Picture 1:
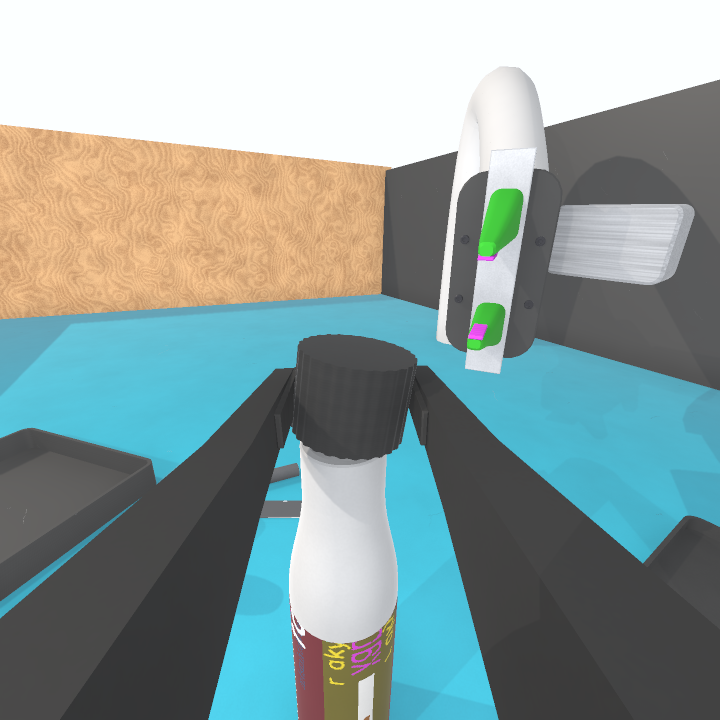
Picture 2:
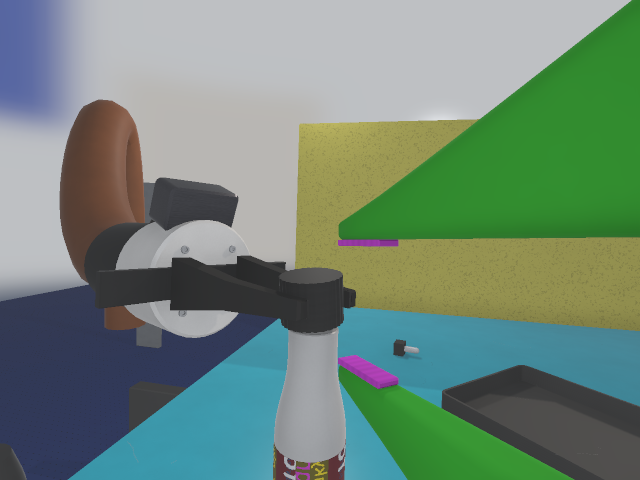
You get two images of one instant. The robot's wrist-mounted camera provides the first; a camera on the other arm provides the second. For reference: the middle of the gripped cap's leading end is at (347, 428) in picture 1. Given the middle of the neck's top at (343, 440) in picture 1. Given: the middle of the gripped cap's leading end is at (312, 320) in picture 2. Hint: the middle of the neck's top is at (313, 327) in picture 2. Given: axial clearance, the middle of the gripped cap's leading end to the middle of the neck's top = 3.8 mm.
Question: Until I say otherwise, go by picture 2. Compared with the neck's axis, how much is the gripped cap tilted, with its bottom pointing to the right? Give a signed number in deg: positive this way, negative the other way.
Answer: 3.5
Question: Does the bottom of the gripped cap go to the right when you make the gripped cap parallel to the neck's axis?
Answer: No
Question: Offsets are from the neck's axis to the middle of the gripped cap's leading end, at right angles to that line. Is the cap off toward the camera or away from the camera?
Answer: toward the camera
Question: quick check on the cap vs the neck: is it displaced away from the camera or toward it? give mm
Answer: toward the camera, 0.7 mm
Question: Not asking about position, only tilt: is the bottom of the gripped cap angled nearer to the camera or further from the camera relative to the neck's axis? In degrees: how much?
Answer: 6.0° further
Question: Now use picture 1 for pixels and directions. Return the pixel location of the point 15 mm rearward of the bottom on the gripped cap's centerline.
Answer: (354, 377)
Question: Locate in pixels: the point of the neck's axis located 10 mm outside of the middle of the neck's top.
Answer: (343, 408)
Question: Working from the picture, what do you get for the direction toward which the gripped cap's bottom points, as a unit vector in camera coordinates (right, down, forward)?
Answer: [-0.13, 0.94, 0.32]
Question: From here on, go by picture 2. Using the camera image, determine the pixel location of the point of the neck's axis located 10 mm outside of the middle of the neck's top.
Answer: (314, 307)
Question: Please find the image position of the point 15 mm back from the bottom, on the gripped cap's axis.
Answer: (311, 290)
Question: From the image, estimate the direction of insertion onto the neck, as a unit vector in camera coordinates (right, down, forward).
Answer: [-0.03, 1.00, 0.05]
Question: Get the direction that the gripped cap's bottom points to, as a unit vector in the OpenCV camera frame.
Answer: [0.02, 0.99, 0.16]
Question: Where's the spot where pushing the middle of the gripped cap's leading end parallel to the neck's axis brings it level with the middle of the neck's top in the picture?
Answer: (312, 327)
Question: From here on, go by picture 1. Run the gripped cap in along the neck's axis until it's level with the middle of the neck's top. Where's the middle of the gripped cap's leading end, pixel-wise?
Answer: (347, 440)
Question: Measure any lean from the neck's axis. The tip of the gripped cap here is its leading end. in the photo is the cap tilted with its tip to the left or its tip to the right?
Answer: left
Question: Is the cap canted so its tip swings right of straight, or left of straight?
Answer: Left
